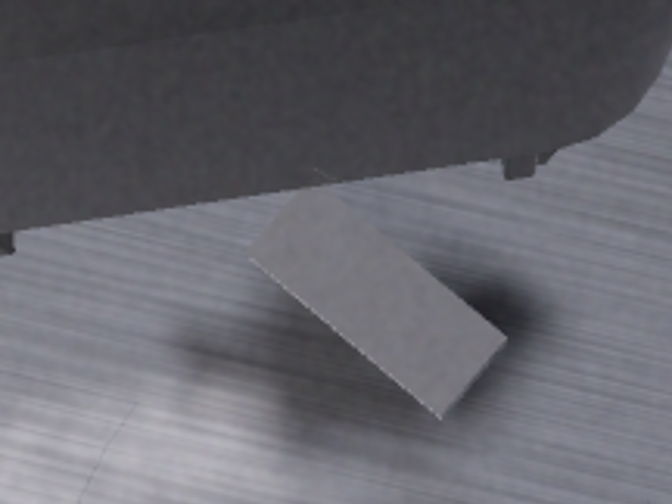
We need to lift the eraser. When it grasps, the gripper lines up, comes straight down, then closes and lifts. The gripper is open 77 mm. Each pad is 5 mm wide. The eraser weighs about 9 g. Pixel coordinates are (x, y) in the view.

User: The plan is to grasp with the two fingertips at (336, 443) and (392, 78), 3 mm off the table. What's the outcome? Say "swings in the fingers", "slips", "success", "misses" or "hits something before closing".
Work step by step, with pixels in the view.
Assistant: Way in: clear.
The fingers overlap it by 8 mm from their tips.
Width at the pads: 27 mm
Once gripped, the pads press on it about 10° from head-on.
Weight: about 9 g
Center of mass: (378, 300), 5 mm horizontally from the middle of where it's gripped
The pads can hold that.
Answer: success
